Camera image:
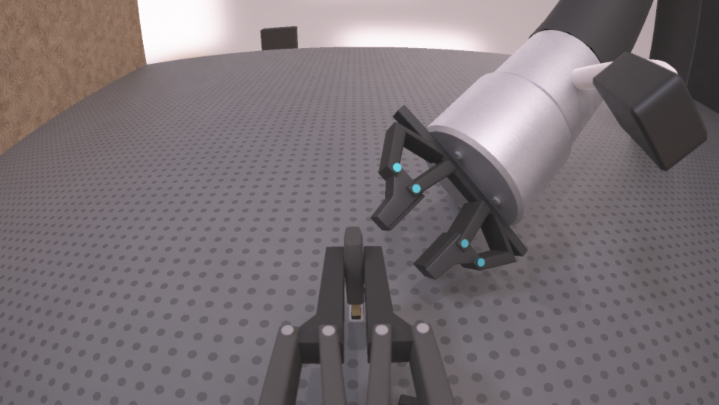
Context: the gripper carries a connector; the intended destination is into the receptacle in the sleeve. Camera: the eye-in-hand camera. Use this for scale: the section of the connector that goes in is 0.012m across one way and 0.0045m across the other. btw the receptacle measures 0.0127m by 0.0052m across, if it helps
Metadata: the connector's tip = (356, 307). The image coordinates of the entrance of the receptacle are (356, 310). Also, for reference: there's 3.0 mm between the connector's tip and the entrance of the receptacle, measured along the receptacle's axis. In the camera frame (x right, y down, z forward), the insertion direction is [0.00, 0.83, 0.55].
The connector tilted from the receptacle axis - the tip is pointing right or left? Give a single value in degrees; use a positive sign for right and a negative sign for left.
1

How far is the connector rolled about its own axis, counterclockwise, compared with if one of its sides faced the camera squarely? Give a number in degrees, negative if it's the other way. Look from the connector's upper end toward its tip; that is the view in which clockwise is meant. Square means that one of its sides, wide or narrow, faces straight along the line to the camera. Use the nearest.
-1

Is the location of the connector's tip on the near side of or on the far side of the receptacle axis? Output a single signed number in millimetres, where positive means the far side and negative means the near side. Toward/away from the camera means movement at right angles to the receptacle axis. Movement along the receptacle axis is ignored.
-0.2
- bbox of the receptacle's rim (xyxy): [351, 301, 361, 319]
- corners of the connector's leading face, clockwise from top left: (351, 298), (360, 298), (360, 315), (352, 315)
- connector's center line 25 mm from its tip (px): (354, 275)
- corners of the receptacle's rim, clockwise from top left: (351, 301), (360, 301), (361, 319), (351, 319)
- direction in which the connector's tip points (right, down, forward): [0.02, 0.82, 0.57]
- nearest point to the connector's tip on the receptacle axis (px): (356, 306)
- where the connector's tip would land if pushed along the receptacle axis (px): (356, 310)
